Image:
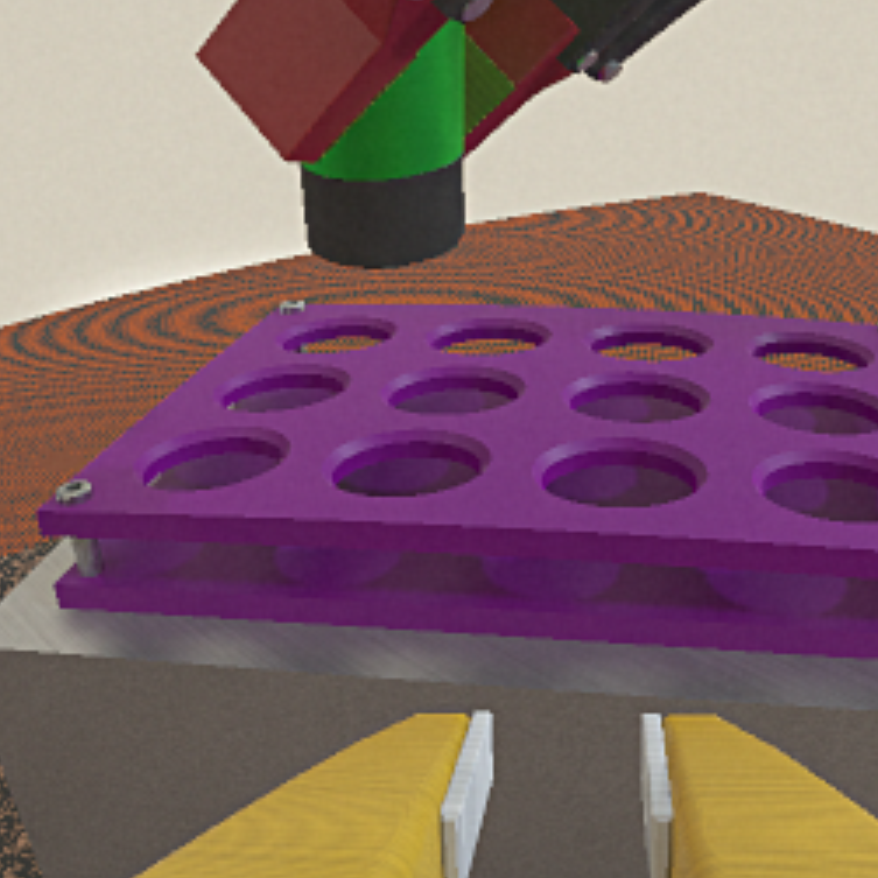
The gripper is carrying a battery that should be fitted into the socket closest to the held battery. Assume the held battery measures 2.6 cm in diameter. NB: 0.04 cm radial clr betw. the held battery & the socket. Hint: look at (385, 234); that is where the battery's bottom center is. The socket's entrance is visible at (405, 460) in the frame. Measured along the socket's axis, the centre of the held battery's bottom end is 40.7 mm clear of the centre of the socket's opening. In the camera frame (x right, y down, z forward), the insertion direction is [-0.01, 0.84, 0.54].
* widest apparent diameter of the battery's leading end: 158 px
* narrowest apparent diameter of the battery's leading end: 66 px
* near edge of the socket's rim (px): (408, 492)
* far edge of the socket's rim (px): (403, 433)
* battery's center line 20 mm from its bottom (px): (379, 121)
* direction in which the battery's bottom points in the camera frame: [-0.05, 0.69, 0.72]
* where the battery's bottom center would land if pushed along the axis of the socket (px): (400, 460)
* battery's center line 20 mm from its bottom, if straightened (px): (380, 115)
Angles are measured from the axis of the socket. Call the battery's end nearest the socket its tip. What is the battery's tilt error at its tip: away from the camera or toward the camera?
The tip is off by 14° away from the camera.
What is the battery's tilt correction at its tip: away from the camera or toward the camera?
The tip needs 14° toward the camera.
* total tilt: 14 degrees
